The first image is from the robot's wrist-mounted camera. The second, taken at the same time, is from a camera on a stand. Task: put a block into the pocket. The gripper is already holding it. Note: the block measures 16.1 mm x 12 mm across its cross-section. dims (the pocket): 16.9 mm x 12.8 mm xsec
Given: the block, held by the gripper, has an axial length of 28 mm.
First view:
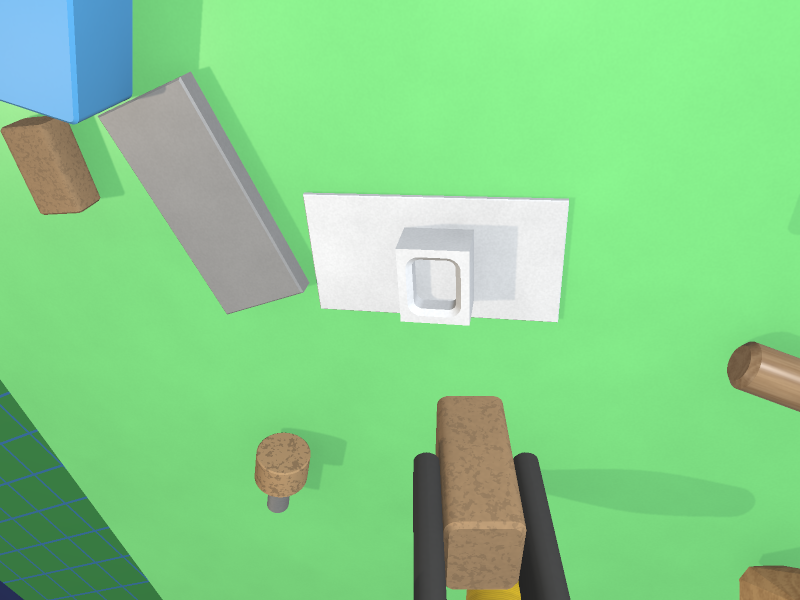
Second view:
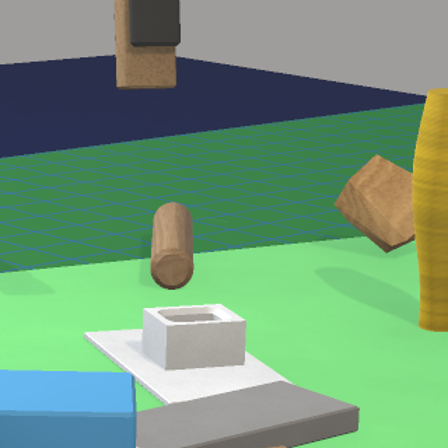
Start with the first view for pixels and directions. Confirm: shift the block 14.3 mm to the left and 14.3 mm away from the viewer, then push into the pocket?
No. Tilt the block's back end 10 degrees to the left and 2 degrees away from the viewer, pivoting on its tip. Roll it 3 degrees anticlockwise, as seen from its back end. Then make that move, and guide it straight in.
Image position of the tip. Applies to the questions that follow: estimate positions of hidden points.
(467, 425)
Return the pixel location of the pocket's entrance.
(433, 288)
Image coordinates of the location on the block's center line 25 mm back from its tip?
(480, 542)
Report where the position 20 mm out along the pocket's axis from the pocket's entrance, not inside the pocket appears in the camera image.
(422, 327)
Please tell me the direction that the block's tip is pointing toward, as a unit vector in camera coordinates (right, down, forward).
[0.00, -0.53, 0.85]
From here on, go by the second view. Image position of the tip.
(146, 88)
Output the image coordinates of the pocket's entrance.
(194, 314)
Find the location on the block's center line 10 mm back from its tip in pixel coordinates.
(145, 54)
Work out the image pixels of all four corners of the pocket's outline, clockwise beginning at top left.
(160, 310), (212, 307), (228, 318), (175, 321)
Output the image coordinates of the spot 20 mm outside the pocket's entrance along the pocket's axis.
(196, 249)
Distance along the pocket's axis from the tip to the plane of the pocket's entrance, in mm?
66.0 mm
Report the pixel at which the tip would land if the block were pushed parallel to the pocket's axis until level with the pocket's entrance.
(140, 303)
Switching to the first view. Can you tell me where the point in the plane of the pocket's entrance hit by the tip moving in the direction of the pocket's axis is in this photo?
(492, 256)
